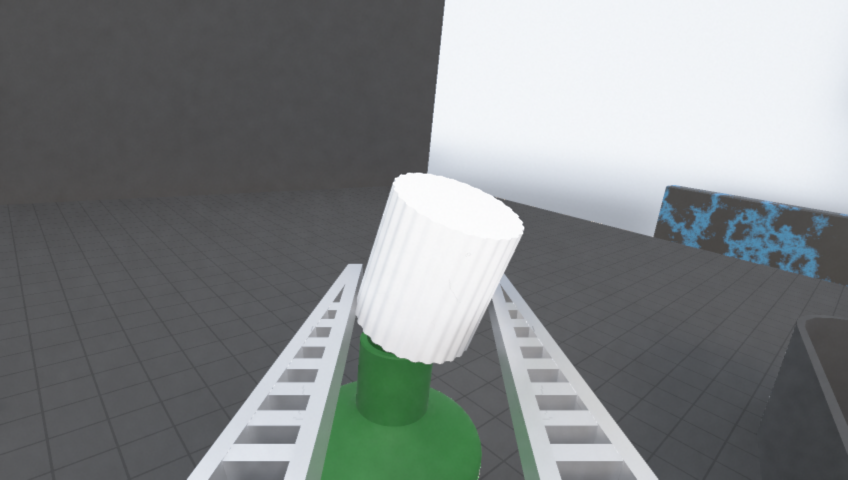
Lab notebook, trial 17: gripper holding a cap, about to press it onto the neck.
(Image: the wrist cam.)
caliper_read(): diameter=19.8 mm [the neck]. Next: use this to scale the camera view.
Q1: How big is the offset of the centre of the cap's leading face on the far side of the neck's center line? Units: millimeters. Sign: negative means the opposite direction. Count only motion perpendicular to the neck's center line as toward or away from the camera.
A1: -12.3

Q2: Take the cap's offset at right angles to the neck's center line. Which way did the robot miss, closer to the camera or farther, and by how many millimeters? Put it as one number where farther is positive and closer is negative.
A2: -12.3 mm

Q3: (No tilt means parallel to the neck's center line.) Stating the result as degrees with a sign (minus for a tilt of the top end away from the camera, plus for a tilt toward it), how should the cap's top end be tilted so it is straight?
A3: -10.6°

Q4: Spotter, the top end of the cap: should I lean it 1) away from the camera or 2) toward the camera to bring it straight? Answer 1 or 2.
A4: 1
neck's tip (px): [398, 338]
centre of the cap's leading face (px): [413, 319]
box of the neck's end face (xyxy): [360, 320, 435, 358]
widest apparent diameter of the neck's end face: 75 px
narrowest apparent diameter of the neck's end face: 37 px
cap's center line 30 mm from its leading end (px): [459, 203]
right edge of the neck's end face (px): [435, 341]
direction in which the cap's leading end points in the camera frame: [-0.31, 0.85, 0.43]
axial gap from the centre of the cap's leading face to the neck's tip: 11.9 mm
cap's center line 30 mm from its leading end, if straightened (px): [426, 189]
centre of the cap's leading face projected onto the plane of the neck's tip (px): [408, 365]
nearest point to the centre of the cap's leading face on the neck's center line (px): [401, 296]
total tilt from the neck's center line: 16.5 degrees
